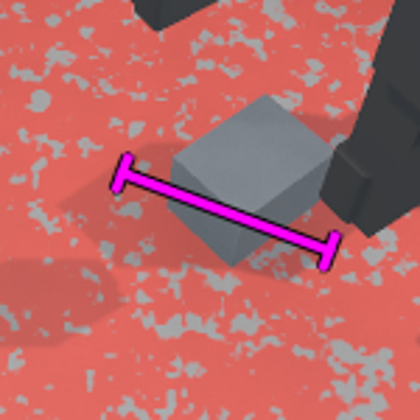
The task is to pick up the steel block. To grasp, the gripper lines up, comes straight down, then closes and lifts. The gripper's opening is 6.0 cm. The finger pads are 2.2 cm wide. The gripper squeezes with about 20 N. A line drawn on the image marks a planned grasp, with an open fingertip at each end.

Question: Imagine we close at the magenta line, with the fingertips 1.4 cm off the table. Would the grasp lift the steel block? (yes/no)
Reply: yes
